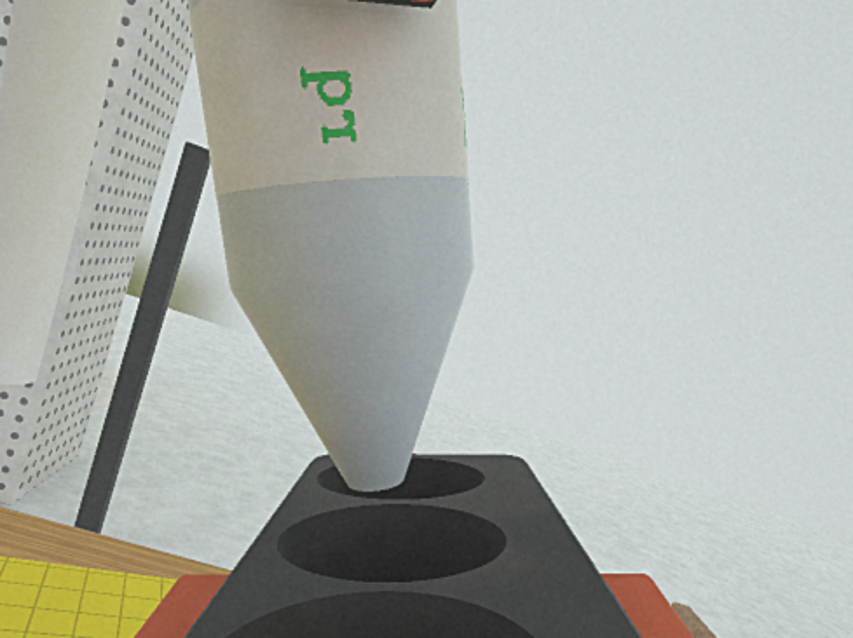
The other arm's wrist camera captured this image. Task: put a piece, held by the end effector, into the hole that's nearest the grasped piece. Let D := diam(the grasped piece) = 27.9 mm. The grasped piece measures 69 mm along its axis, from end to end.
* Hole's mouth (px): (393, 536)
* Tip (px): (375, 480)
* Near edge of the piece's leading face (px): (375, 490)
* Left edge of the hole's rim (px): (278, 538)
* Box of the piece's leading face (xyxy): [347, 471, 403, 491]
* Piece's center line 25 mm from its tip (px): (354, 277)
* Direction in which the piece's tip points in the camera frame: [0.08, 0.97, 0.22]
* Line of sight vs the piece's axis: 70.2 degrees
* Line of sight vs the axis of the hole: 70.7 degrees
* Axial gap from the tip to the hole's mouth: 8.2 mm
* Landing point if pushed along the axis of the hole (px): (376, 544)
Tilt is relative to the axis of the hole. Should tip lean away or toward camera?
toward
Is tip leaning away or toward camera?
away
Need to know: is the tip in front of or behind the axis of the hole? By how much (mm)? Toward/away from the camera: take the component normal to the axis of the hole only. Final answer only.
2.7 mm in front
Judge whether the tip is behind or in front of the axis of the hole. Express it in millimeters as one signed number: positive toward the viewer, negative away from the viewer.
+2.7
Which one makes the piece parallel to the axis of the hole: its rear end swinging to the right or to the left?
Right
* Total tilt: 7.6 degrees
